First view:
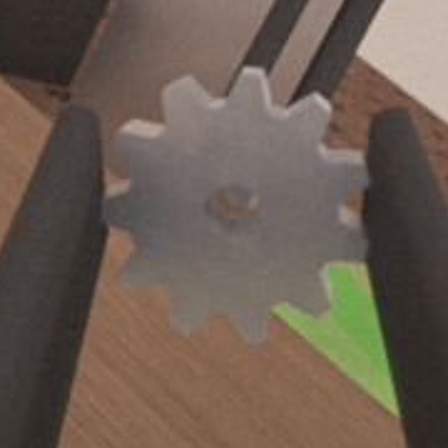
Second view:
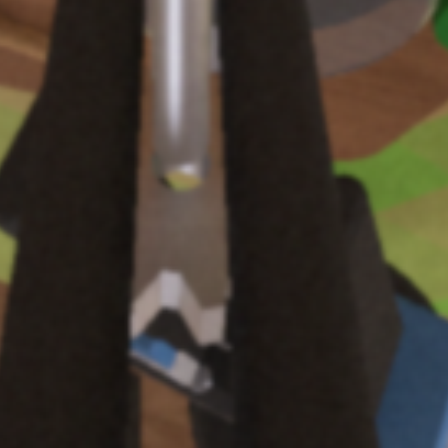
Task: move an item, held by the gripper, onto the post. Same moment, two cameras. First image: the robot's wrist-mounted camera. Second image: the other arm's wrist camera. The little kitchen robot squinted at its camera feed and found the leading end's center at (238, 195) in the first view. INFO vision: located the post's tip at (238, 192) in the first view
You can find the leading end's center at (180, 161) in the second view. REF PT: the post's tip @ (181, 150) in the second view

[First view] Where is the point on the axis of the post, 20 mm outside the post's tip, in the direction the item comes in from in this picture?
(233, 225)

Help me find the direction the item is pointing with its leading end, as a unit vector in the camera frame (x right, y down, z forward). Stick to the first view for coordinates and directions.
[0.08, -0.15, 0.99]

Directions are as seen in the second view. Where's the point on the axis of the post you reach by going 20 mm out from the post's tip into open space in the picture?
(181, 254)

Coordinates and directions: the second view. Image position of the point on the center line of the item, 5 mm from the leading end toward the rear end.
(180, 185)

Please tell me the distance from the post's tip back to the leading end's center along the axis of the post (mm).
1.9

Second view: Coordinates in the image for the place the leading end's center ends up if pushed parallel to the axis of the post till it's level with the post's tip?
(180, 151)

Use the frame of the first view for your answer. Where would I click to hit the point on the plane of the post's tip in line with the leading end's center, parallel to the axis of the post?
(238, 192)

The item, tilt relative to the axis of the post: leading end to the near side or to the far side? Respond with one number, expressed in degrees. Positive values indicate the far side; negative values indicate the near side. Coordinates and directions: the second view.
-6

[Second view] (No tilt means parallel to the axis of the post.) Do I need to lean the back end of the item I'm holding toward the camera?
Yes.

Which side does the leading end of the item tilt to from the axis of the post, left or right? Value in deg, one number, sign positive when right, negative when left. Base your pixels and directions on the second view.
1

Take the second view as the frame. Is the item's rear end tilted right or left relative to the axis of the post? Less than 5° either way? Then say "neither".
neither

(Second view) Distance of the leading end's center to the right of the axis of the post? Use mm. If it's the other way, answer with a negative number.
0.0

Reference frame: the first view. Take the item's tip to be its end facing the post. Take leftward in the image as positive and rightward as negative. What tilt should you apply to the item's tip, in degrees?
4°
